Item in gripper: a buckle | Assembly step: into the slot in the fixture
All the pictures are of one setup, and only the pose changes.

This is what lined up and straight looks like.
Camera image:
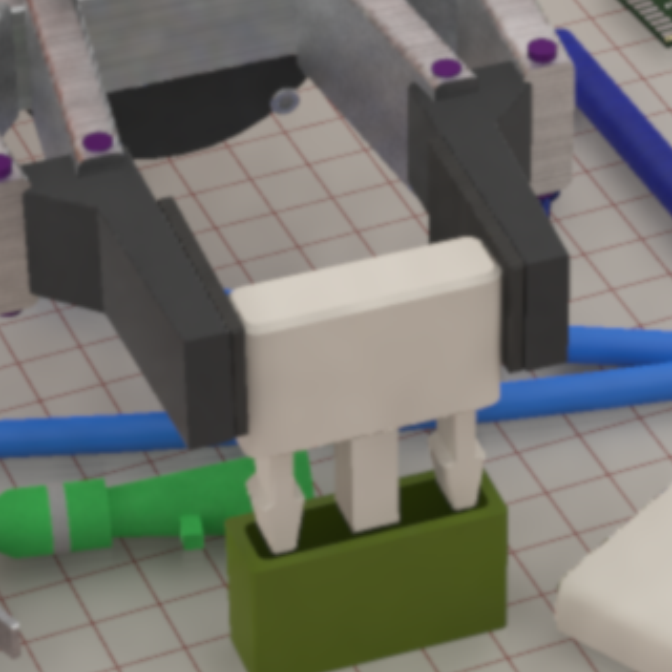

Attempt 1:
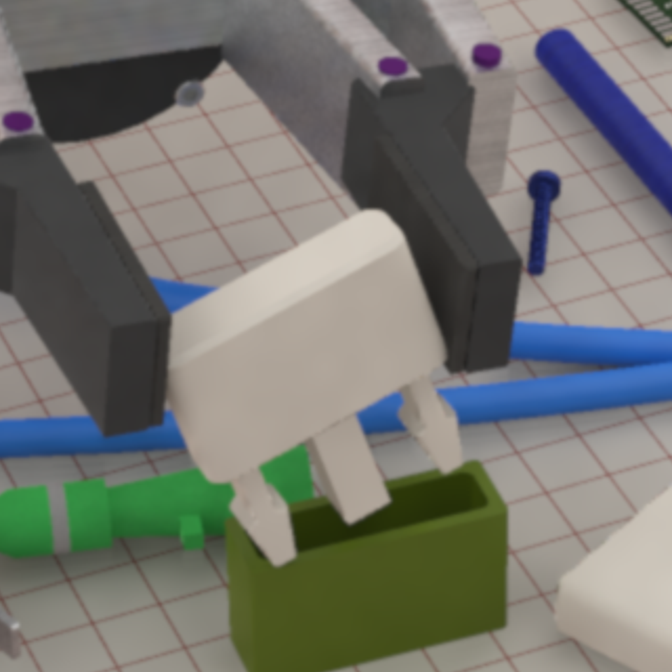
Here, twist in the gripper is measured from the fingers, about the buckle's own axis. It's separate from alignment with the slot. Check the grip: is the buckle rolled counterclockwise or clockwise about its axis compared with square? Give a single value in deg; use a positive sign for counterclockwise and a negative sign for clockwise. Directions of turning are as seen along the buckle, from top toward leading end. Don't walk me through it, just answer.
1
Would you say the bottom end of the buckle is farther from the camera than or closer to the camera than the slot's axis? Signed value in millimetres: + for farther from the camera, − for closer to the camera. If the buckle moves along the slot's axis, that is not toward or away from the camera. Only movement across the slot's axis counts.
-2.3
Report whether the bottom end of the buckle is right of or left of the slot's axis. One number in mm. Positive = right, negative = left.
-1.0
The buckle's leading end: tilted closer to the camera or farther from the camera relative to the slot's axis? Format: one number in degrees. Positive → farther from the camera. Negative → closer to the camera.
2
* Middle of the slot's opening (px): x=366, y=515
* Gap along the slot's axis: 4.6 mm

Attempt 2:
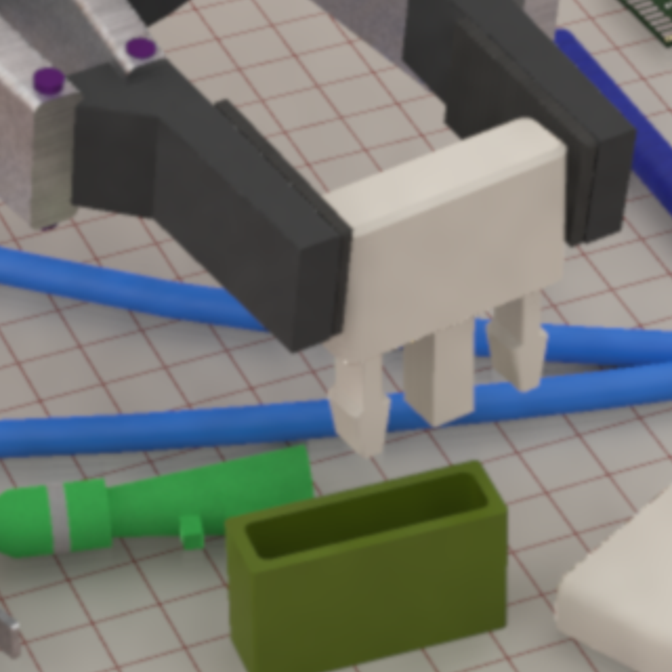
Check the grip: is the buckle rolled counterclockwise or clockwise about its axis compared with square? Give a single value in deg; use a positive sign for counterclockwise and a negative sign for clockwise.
0
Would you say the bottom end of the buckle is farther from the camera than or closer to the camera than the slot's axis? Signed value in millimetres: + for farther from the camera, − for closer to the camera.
13.0
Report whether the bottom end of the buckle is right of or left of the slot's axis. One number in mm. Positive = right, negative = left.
10.5
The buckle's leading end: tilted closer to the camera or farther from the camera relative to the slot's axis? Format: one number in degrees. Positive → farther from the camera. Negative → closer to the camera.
0
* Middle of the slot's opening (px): x=366, y=515
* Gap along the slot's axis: 9.3 mm

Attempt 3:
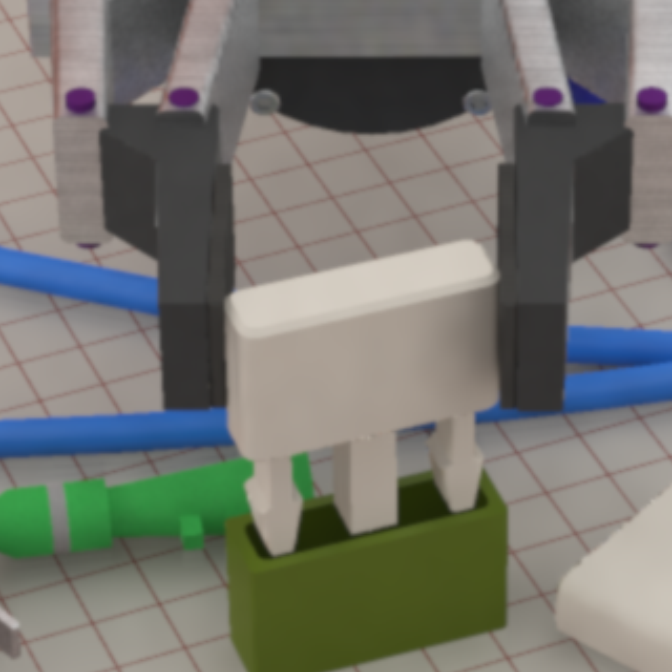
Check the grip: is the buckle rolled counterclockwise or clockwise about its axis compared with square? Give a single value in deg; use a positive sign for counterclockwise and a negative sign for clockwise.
20
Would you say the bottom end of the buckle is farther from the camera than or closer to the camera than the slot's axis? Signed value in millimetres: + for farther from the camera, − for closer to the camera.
-0.1
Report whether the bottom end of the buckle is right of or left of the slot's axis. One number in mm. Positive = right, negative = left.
-0.3
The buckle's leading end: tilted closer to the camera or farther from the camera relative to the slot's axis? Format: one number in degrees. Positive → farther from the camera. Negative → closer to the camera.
0
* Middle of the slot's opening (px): x=366, y=515
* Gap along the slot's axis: 0.2 mm

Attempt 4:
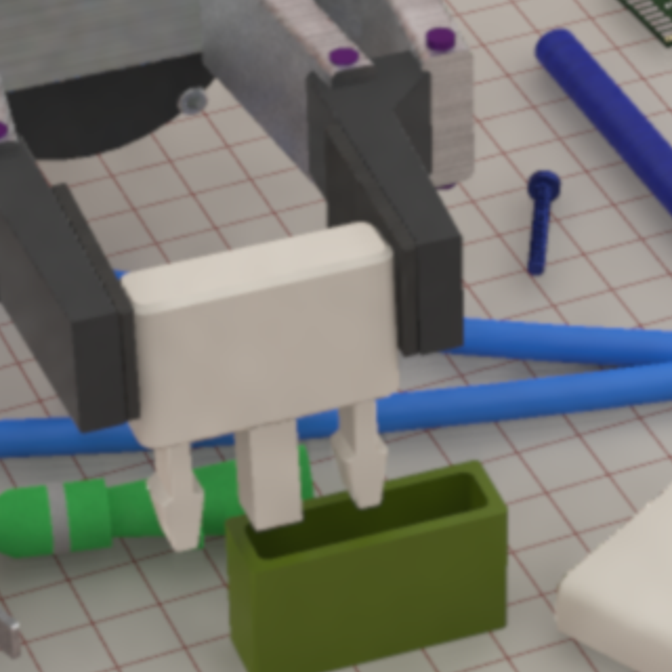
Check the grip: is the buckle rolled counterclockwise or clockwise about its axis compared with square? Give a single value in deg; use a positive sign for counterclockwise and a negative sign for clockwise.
0
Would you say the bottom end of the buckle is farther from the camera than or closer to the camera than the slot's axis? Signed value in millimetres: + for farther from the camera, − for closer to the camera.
-3.4
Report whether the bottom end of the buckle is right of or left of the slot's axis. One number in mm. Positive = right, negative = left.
-13.8
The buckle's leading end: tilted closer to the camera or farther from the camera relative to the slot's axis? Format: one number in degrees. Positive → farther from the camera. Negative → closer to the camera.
-5
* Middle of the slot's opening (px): x=366, y=515
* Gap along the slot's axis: 3.7 mm

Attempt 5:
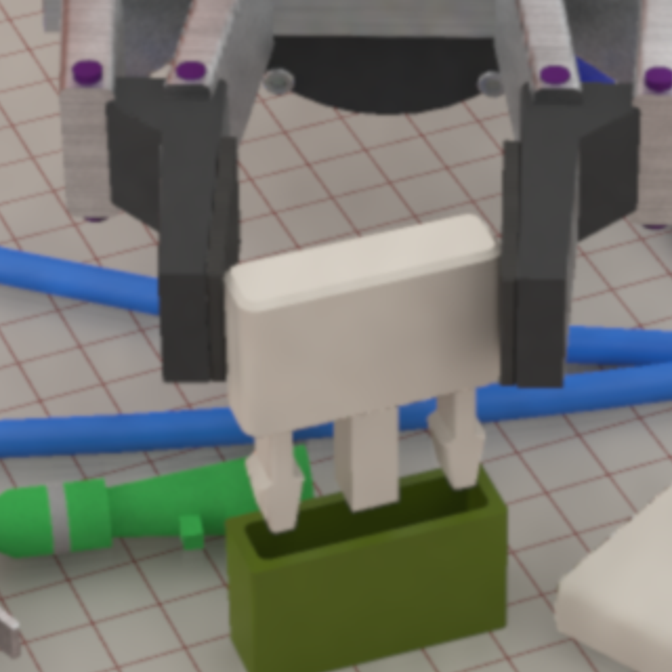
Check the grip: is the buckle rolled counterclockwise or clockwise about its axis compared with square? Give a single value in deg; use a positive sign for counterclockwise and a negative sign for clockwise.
22
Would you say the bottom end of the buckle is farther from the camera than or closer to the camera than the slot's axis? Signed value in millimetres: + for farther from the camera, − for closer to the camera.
-0.1
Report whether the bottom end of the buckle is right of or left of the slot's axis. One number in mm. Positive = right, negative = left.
0.0
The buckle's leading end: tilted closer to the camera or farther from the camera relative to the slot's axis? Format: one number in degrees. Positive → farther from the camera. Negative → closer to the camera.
0
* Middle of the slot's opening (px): x=366, y=515
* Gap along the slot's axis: 4.5 mm

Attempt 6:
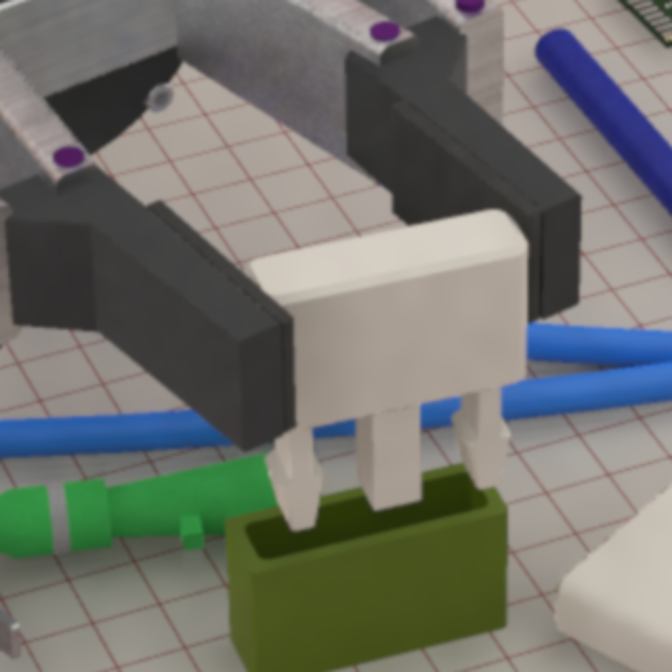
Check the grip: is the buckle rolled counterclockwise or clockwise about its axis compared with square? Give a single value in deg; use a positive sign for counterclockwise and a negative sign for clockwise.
-17
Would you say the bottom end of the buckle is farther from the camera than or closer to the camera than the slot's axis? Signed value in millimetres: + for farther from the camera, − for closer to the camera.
-8.1
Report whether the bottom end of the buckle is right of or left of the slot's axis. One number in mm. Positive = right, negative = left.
3.1
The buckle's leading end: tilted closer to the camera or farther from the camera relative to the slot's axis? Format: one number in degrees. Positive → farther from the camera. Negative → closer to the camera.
0
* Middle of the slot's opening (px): x=366, y=515
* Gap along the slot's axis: 11.3 mm

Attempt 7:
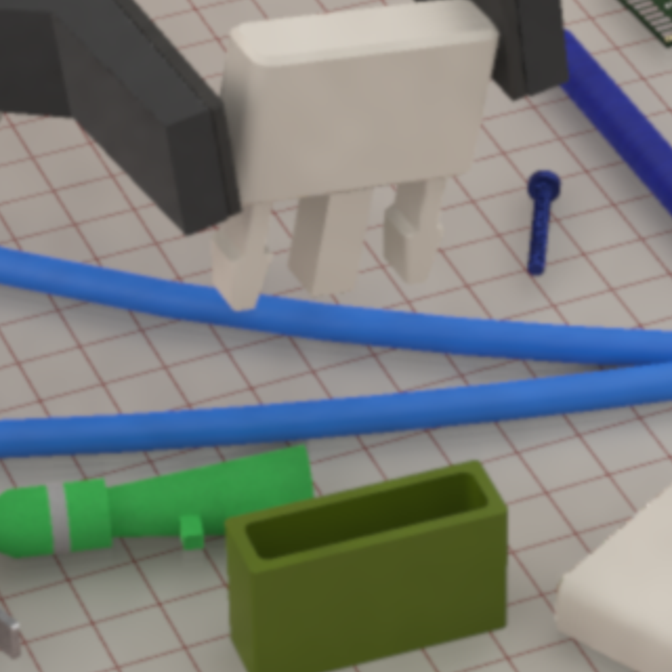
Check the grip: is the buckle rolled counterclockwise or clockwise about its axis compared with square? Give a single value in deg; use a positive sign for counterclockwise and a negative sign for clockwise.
0
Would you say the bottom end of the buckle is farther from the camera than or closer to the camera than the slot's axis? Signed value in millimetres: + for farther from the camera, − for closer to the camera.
12.2
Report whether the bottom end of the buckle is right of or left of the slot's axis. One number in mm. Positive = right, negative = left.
-6.1
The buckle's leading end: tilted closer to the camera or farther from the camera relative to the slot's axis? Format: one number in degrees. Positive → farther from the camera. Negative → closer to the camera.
-4
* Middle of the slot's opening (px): x=366, y=515
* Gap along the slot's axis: 33.2 mm
